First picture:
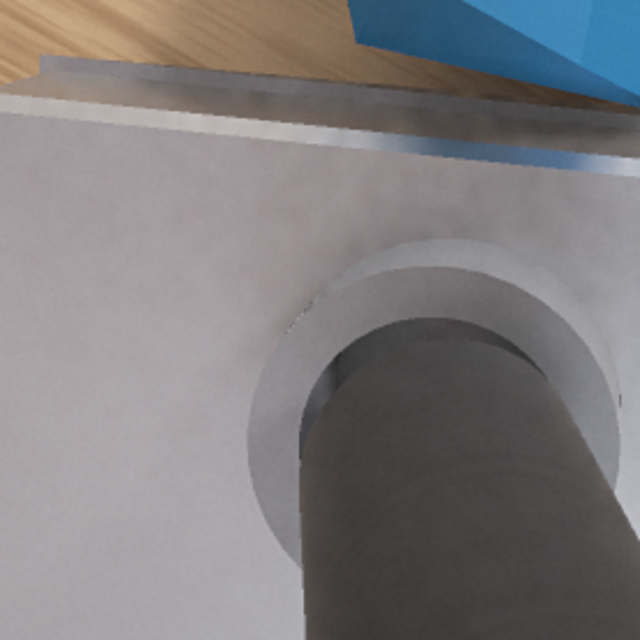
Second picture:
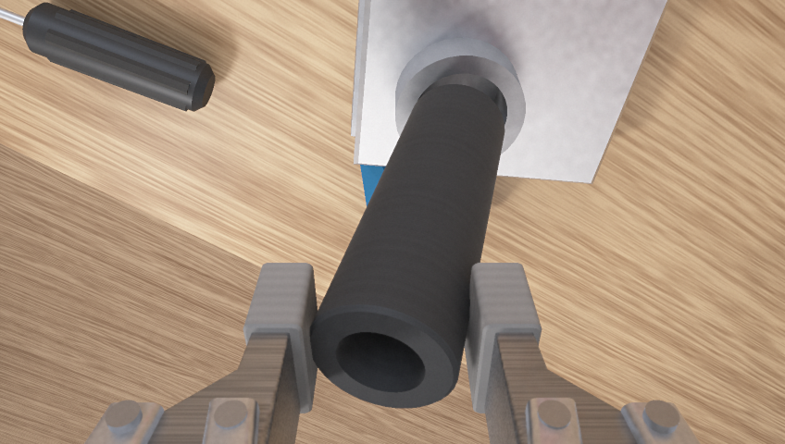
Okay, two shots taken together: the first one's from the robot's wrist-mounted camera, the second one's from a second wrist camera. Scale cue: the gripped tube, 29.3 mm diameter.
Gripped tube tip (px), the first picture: (442, 473)
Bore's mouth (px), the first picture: (433, 448)
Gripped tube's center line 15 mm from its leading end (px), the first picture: (460, 539)
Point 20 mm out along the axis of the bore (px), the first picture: (405, 527)
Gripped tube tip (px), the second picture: (456, 128)
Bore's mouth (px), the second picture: (460, 116)
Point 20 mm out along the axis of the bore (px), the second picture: (466, 152)
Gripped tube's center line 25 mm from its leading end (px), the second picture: (441, 173)
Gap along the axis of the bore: 7.1 mm
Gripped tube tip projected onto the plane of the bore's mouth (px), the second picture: (454, 117)
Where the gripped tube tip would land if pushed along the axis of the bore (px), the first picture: (450, 448)
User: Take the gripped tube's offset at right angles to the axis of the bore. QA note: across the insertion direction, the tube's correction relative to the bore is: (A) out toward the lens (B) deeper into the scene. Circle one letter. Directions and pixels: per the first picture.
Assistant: B
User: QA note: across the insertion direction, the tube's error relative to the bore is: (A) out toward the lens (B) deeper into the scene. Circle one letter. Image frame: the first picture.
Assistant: A
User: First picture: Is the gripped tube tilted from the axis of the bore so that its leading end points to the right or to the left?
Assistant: Left
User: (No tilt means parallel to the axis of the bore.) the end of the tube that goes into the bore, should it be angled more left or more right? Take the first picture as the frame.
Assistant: right
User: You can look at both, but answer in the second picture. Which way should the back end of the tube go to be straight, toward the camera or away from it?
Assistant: Away from the camera, by 5°.
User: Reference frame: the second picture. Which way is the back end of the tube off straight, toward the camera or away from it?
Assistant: Toward the camera, by 5°.
